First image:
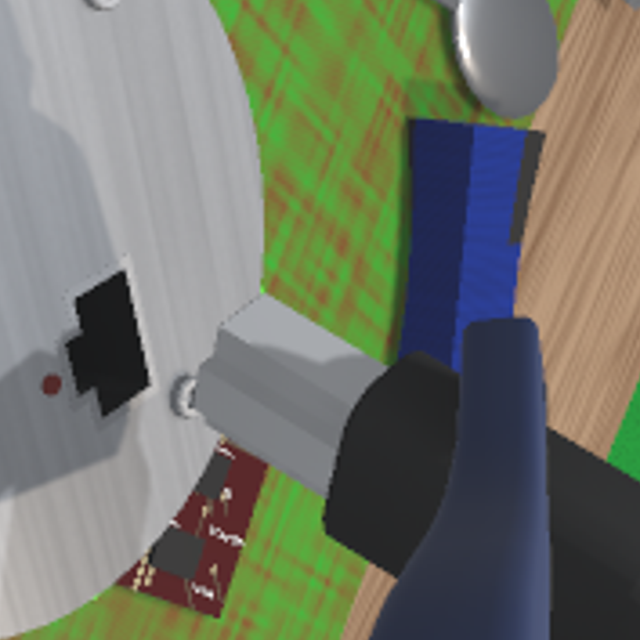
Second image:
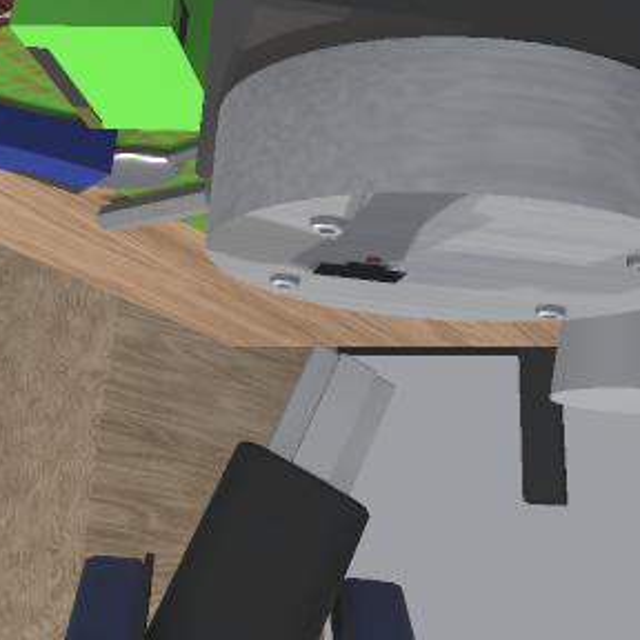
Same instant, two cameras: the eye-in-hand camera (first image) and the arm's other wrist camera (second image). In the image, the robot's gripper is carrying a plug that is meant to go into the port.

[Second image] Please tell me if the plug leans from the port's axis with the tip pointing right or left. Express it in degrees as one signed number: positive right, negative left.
+22
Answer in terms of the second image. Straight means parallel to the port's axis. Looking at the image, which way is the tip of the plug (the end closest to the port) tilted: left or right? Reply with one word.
right
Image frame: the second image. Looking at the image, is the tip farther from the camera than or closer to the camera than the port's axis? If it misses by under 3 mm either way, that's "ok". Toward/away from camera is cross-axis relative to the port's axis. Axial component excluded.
ok
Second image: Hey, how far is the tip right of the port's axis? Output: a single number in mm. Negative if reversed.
-0.5
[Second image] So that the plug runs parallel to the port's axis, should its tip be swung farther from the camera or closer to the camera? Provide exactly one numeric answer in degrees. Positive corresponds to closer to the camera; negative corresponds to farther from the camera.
+4
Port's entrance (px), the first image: (113, 343)
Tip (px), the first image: (231, 357)
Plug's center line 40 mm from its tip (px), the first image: (606, 587)
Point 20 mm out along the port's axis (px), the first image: (289, 381)
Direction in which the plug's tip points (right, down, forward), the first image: [-0.84, -0.52, 0.16]
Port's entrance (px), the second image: (359, 273)
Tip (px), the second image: (352, 367)
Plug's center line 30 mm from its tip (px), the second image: (249, 596)
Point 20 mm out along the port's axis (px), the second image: (353, 428)
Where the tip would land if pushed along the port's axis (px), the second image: (355, 276)
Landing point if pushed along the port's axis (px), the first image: (127, 335)
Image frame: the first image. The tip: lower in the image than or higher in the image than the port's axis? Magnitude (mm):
Higher, 1.0 mm
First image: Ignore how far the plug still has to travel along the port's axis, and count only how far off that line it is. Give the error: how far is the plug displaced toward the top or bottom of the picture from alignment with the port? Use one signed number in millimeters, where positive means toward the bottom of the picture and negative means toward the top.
-1.0 mm
